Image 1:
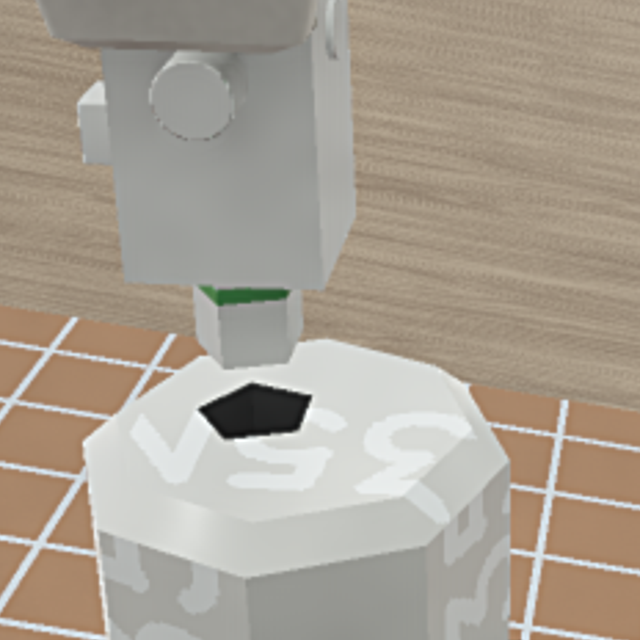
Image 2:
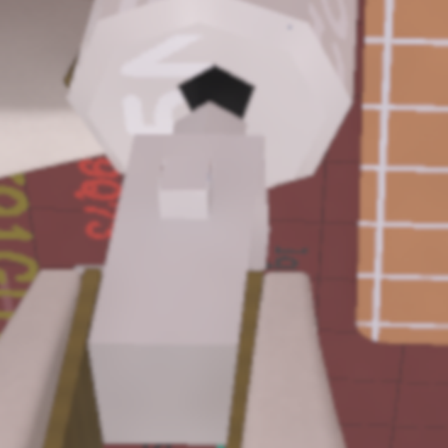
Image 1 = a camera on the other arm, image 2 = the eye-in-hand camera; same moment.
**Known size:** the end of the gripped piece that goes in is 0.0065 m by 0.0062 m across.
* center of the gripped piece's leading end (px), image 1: (252, 346)
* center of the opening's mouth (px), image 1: (257, 411)
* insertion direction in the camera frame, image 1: [-0.01, 0.91, 0.42]
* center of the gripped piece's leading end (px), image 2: (211, 129)
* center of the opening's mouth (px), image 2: (217, 95)
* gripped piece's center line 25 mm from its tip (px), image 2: (175, 359)
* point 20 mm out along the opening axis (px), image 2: (190, 262)
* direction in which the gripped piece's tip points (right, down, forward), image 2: [0.00, -0.56, 0.83]
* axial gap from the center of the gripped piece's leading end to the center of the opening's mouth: 4.5 mm
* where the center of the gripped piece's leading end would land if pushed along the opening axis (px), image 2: (217, 95)
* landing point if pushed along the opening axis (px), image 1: (257, 411)
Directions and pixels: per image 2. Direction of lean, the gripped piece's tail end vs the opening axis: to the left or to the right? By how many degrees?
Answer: 0 deg
